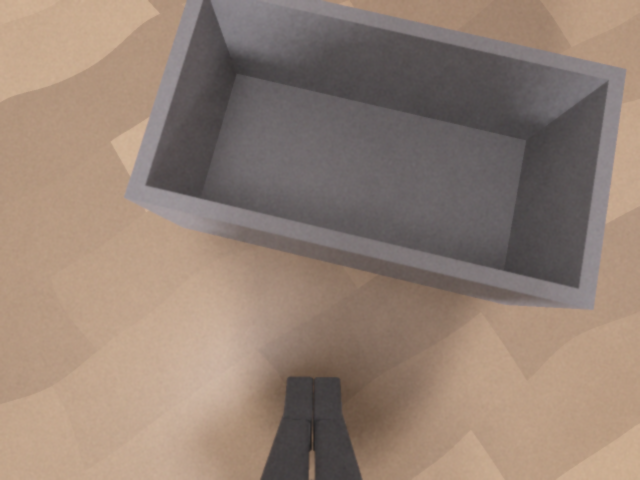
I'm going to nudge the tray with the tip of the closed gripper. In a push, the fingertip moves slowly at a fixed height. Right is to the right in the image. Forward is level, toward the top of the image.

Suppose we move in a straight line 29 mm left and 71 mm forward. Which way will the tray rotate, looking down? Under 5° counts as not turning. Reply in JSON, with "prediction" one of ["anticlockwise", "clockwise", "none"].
{"prediction": "clockwise"}

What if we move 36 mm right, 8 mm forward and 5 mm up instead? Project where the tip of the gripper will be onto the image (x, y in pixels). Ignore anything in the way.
(431, 371)
